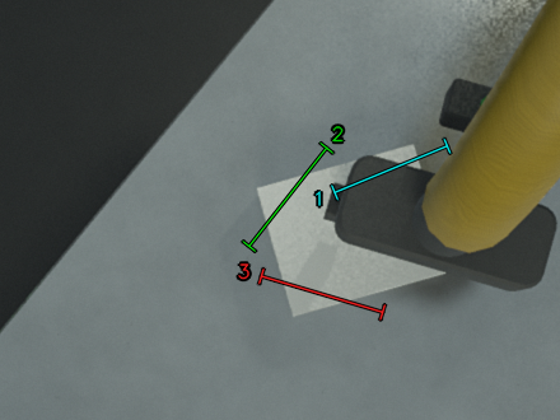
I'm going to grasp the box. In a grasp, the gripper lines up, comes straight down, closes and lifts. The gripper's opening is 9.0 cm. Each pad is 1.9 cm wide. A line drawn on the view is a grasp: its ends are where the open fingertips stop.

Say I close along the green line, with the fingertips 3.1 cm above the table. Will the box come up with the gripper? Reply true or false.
false
